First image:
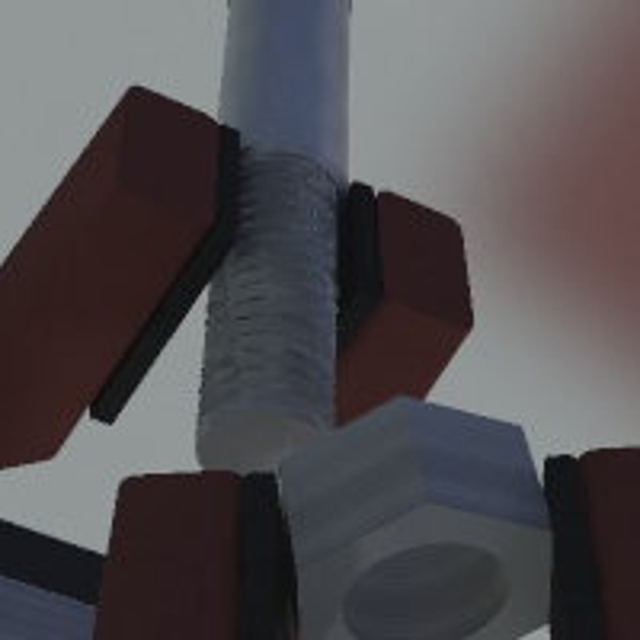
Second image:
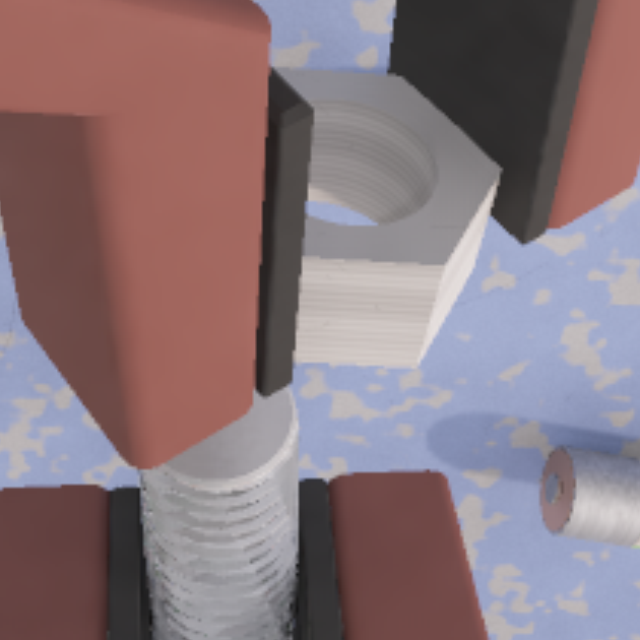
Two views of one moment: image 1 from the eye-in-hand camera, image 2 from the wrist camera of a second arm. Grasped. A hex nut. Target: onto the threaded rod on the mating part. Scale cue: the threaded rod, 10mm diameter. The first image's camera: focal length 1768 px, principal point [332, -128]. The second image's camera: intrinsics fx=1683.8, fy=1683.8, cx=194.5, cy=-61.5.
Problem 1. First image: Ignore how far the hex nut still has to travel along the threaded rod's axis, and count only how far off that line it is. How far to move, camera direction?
2.9 mm away from the camera.
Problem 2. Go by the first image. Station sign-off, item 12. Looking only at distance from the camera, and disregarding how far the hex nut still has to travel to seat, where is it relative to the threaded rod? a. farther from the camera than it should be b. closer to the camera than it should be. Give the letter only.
b
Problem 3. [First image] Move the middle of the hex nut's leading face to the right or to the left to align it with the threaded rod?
Left
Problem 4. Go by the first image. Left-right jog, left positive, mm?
9.3 mm
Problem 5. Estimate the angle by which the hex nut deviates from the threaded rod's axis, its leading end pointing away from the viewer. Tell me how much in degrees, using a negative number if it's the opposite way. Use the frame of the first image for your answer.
1
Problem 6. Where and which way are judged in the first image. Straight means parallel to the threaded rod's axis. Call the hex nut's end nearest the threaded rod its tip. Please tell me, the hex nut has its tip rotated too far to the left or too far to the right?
Too far to the left.
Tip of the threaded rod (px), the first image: [263, 454]
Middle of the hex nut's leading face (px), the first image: [400, 486]
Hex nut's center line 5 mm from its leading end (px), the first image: [415, 550]
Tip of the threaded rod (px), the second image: [215, 412]
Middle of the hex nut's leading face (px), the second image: [322, 263]
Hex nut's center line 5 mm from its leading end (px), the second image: [335, 203]
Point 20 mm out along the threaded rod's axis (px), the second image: [206, 185]
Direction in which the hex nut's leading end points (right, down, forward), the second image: [-0.12, 0.82, 0.57]
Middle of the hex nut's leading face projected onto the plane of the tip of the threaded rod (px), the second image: [320, 311]
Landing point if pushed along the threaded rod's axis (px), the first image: [399, 429]
